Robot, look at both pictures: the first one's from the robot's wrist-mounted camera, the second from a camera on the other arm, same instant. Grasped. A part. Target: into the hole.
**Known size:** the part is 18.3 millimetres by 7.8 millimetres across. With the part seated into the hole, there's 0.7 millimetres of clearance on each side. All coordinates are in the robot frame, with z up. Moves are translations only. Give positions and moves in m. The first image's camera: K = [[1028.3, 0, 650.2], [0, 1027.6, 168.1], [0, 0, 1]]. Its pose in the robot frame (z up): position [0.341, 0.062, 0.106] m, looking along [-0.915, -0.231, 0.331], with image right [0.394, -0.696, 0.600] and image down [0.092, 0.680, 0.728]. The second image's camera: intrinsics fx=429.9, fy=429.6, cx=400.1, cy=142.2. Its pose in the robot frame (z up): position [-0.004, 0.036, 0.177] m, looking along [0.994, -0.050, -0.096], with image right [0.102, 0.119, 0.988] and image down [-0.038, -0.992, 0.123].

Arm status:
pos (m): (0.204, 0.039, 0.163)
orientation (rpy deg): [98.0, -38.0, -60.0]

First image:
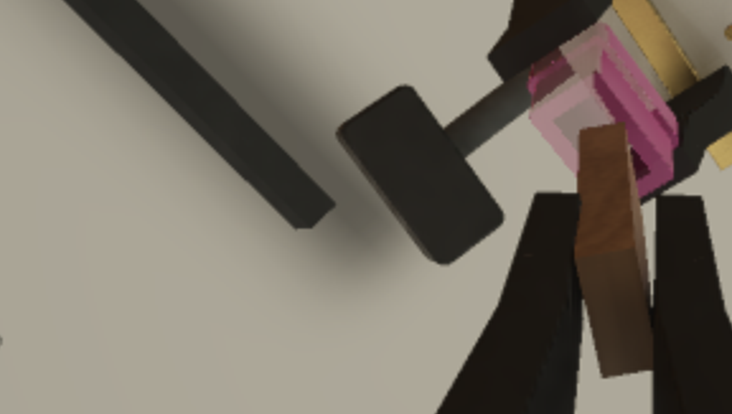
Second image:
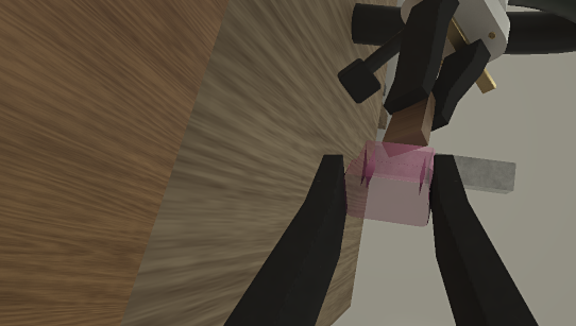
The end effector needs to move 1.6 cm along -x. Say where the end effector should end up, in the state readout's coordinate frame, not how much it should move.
(0.188, 0.039, 0.163)
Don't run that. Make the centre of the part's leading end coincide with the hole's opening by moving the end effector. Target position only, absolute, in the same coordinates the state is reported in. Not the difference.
(0.187, 0.033, 0.164)
